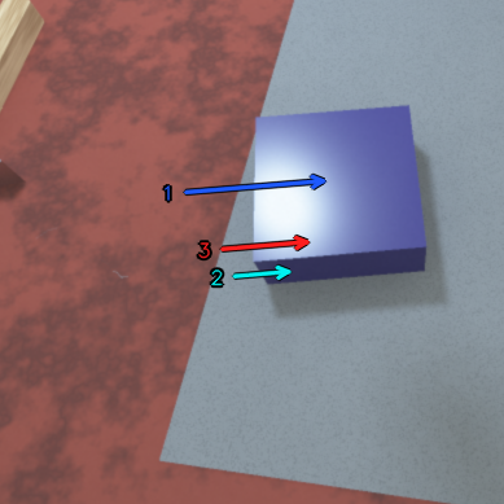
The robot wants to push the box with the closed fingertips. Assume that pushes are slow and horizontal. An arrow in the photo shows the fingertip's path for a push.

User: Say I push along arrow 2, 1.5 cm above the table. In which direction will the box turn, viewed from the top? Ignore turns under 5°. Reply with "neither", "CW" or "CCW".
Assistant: CCW
